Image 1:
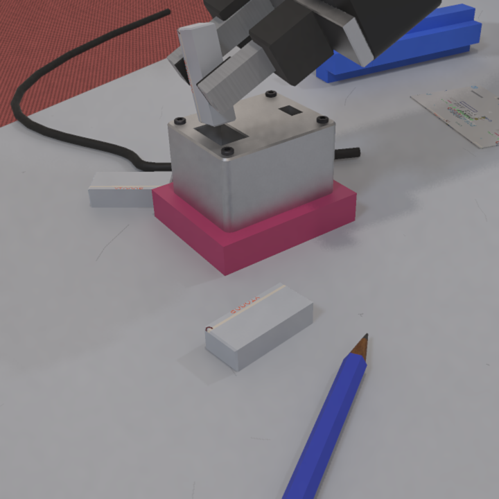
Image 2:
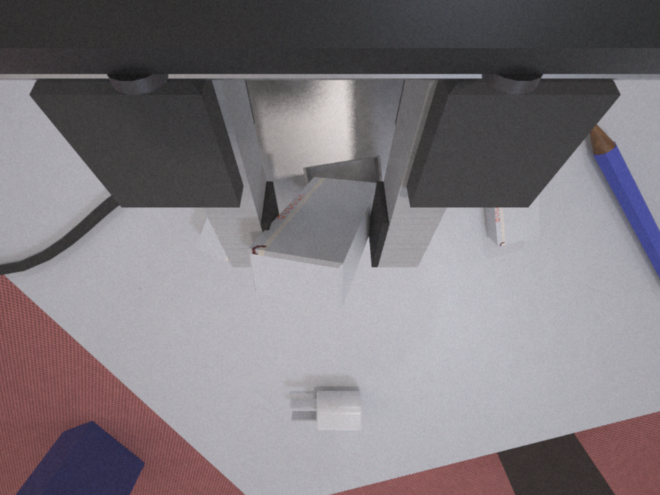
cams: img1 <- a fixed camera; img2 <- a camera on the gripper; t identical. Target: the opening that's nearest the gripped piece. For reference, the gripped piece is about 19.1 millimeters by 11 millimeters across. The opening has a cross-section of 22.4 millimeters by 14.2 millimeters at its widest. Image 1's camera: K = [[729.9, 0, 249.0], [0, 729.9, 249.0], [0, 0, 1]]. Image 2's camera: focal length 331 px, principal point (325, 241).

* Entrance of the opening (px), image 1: (220, 132)
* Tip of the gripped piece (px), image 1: (217, 121)
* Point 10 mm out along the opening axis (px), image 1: (219, 111)
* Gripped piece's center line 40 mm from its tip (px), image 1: (196, 31)
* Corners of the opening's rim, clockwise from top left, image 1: (194, 128), (220, 120), (247, 136), (221, 145)
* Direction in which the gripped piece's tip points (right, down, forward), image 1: [0.21, 0.91, 0.36]
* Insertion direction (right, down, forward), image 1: [0.03, 0.83, 0.56]
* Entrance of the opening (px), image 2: (344, 185)
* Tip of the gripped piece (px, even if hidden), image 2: (345, 196)
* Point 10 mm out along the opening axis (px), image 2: (345, 196)
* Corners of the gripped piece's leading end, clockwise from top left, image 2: (317, 178), (376, 184), (373, 214), (318, 207)
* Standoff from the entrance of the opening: 5.7 mm
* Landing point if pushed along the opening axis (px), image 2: (345, 190)
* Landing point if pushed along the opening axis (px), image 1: (218, 133)

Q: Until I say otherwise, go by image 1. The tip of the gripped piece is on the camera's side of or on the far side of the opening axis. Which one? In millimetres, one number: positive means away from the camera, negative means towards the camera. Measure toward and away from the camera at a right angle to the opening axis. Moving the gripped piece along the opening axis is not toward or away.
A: -0.8

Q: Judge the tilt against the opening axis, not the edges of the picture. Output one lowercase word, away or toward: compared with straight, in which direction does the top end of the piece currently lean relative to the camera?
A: away

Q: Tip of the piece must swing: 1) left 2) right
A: 1

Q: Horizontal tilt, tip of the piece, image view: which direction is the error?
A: Right

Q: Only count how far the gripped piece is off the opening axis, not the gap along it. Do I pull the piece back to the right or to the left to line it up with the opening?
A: right

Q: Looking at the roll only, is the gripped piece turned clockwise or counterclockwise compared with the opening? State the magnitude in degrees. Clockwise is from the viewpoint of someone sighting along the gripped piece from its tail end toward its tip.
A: Clockwise, 10 degrees

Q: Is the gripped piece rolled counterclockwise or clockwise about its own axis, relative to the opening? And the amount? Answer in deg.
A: Clockwise, 10 degrees
